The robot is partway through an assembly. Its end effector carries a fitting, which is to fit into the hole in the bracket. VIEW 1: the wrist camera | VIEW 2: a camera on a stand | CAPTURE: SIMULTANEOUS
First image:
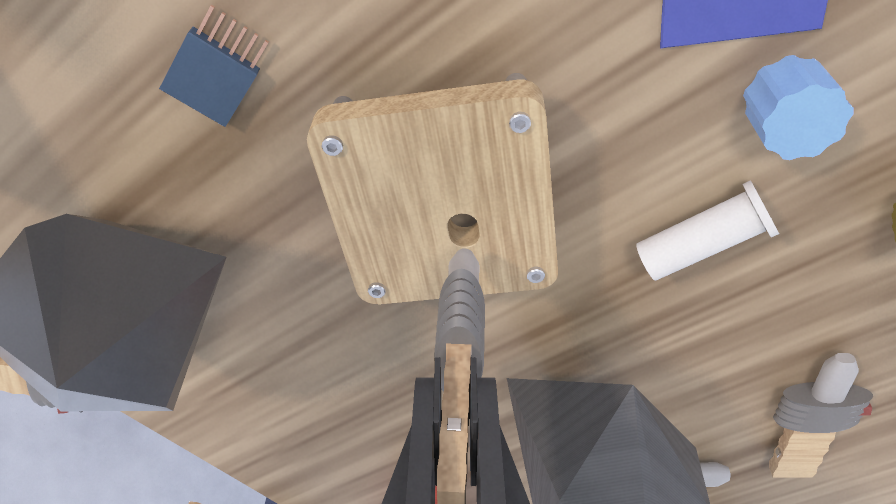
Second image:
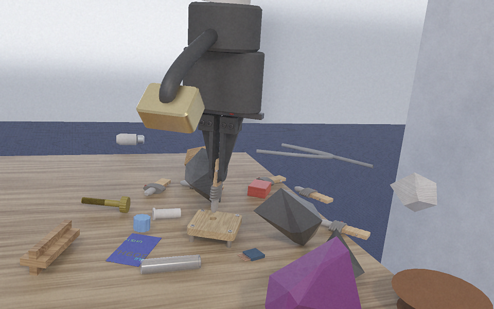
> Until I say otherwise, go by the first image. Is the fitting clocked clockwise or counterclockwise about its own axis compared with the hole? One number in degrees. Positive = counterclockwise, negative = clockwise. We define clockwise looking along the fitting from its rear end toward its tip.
-8.5
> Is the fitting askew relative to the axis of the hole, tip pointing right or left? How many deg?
right, 1.6°
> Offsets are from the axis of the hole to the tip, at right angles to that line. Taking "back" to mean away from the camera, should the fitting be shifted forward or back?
forward
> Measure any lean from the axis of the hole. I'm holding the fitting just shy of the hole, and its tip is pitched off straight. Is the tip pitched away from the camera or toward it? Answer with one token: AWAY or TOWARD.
TOWARD
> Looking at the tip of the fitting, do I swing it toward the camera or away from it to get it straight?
Away
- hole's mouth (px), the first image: (463,231)
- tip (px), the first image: (464,257)
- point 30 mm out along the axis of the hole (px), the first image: (461,323)
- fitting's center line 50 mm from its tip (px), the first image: (454,453)
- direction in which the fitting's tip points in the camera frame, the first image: [0.06, -0.69, 0.72]
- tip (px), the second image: (213,211)
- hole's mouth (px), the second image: (213,218)
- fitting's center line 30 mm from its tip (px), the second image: (217,185)
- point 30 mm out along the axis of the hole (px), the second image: (214,192)
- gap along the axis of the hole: 6.9 mm
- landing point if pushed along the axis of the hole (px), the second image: (213,217)
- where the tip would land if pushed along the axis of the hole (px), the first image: (465,238)
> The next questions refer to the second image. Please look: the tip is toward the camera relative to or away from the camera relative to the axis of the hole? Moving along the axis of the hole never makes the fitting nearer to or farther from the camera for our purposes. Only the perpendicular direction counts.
away
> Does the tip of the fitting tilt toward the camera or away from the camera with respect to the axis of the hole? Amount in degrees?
toward, 2.9°
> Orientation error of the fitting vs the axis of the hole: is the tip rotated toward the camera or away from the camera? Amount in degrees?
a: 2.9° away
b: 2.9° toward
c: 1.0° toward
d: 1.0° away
b
